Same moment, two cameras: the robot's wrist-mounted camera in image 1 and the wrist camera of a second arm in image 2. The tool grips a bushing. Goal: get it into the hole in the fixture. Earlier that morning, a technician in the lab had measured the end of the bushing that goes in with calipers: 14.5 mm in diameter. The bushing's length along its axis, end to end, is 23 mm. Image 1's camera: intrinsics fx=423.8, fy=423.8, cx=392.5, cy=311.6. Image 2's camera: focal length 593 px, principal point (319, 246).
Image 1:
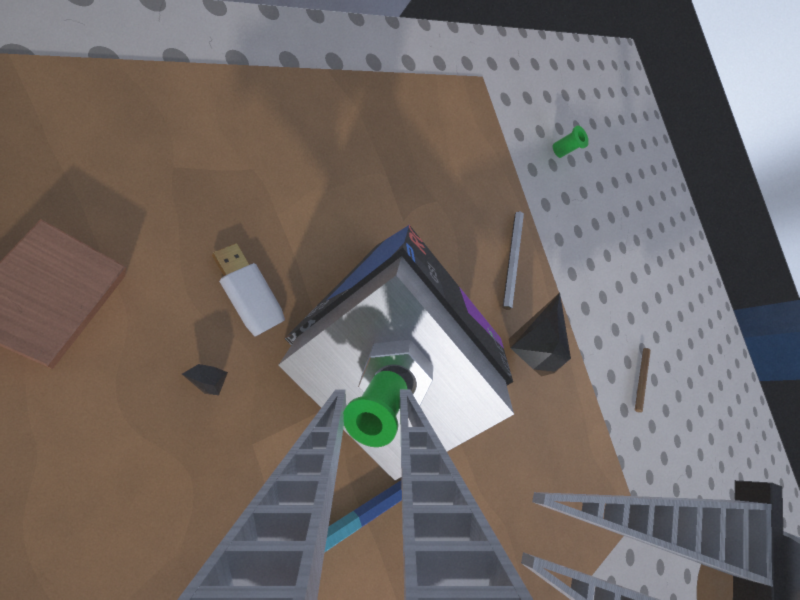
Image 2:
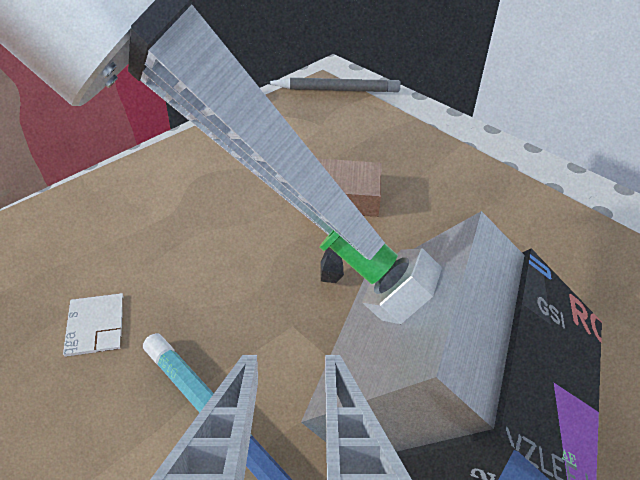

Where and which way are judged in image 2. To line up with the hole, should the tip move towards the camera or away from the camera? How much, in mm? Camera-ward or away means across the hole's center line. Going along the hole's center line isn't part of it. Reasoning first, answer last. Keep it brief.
Image 2: tip at (384, 269), hole at (391, 275)
Image 1: tip at (389, 387), hole at (394, 383)
Let g be the gap along the axis, d the offset away from image 2's camera, and s the offset downward in image 2
s ≈ 0.1 mm
In image 2 it looks 3.3 mm out along the axis: 0.93 g + 0.36 d = 3.3
In image 1 it looks -1.9 mm across the axis (right is positive): -1.0 d + 0.01 s = -1.9
Solving: g = 2.8 mm, d = 1.9 mm
=> 1.9 mm towards
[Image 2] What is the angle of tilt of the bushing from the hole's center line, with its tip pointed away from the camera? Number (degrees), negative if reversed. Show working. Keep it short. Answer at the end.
If it were straight, the bushing would be seen about 70° from end-on
It's seen about 80° from end-on
Its tail end leans 80 - 70 = 10° away from the camera, so its tip points towards the camera
=> -10
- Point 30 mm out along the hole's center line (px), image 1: (386, 434)
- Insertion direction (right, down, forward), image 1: [0.10, -0.40, 0.91]
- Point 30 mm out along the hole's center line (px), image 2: (332, 220)
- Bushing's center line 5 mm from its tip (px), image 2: (374, 260)
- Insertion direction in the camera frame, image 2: [0.71, 0.65, 0.25]
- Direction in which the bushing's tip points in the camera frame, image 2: [0.75, 0.66, 0.06]
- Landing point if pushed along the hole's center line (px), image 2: (389, 274)
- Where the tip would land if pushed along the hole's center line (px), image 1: (390, 383)
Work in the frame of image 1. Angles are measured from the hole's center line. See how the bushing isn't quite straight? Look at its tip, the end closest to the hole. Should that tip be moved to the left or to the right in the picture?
Left
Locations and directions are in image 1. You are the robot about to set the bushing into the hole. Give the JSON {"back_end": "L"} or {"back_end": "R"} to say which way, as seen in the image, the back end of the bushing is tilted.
{"back_end": "L"}
